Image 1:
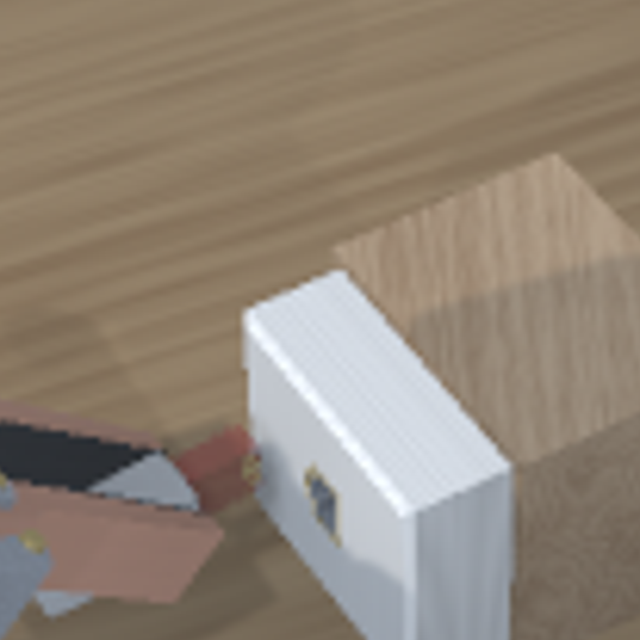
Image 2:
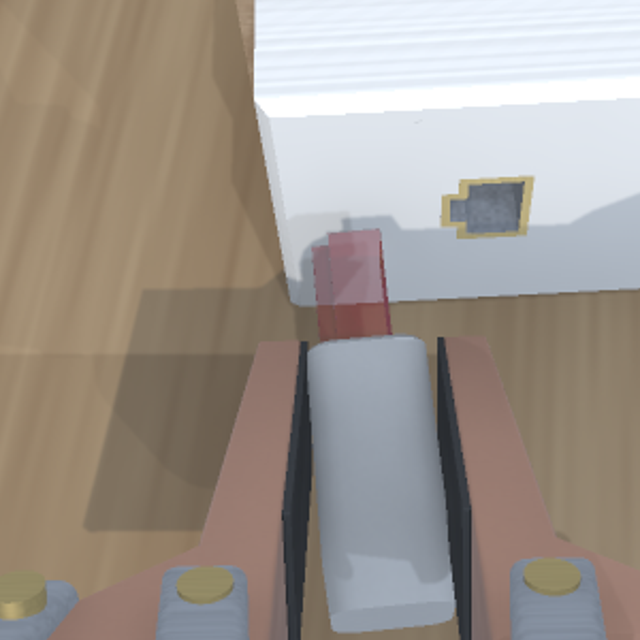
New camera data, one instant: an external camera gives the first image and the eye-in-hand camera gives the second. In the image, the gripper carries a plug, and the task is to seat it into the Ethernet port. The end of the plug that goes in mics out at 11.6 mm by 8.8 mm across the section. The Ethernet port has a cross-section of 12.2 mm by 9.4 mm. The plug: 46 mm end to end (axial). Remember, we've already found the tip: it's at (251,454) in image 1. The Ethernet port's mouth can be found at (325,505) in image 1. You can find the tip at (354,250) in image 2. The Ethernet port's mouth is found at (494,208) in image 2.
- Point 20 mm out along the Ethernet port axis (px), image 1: (227,550)
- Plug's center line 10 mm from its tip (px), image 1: (205,480)
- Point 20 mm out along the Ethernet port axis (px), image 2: (509,345)
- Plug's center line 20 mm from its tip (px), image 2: (369,395)
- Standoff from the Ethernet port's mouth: 4.6 mm
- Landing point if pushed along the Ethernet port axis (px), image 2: (353,220)
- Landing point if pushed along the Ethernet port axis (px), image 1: (273,444)
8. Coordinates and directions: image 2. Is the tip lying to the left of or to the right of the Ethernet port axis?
Left
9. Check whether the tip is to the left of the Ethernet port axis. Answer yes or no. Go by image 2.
Yes
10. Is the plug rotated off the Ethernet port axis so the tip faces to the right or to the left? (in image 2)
Left
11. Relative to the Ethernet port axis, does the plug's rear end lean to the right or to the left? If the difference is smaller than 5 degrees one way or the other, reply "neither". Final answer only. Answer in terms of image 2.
neither
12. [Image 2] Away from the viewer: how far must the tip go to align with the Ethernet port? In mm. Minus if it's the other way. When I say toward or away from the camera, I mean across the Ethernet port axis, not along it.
-0.3
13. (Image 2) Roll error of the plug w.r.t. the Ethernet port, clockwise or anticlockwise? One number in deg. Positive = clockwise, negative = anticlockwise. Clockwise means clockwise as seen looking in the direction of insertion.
1.1
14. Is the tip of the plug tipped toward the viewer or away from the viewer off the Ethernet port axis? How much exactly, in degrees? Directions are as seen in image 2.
3.9 degrees toward
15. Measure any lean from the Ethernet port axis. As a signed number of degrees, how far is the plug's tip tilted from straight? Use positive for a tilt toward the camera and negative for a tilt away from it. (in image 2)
+3.9°
